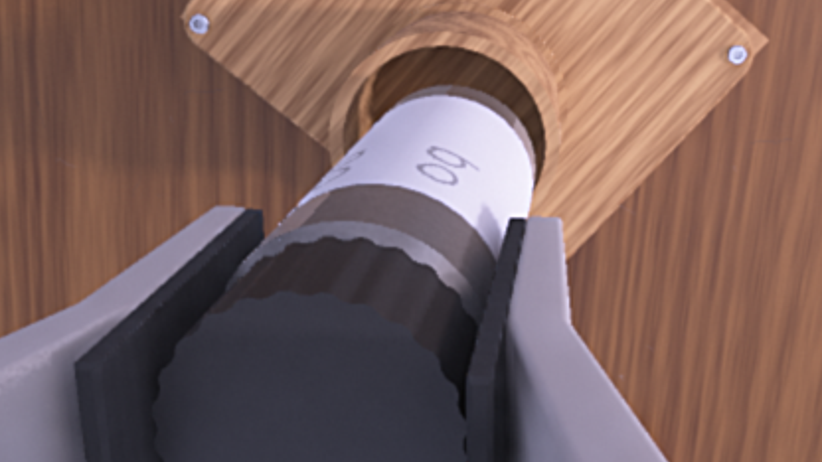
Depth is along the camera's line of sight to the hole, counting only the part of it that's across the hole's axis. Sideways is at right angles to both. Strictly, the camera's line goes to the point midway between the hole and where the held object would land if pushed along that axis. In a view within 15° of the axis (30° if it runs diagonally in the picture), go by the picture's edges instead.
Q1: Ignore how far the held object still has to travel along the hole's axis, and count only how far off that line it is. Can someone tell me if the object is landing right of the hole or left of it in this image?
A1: It's landing right of it.
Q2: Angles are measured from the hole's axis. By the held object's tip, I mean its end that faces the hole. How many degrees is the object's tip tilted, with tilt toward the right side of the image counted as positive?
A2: 2°
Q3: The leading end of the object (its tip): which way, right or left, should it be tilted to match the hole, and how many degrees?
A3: Left, 2°
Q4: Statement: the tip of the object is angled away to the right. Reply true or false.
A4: true
